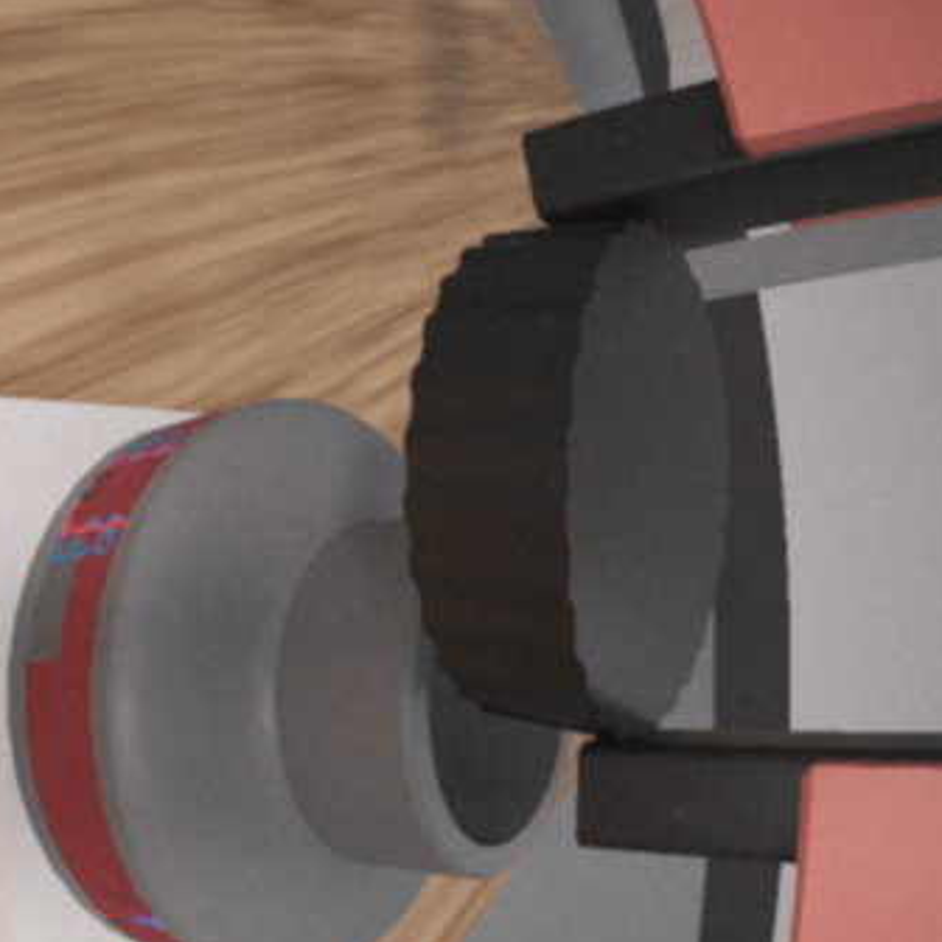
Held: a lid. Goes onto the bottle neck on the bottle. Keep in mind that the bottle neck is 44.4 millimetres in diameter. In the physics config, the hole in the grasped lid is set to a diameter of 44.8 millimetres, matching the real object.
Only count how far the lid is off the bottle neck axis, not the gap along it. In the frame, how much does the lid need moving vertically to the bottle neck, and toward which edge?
24.1 mm, toward the bottom edge

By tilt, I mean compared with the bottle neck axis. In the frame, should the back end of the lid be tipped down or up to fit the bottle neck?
up

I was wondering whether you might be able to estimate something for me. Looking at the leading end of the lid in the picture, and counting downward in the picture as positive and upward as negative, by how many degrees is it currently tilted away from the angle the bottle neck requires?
-9°
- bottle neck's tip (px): (505, 694)

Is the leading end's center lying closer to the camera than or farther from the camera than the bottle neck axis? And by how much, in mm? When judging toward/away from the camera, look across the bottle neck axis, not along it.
11.3 mm closer
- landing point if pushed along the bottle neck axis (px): (447, 485)
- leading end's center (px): (529, 474)
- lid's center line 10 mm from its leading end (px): (615, 479)
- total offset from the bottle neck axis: 26.6 mm
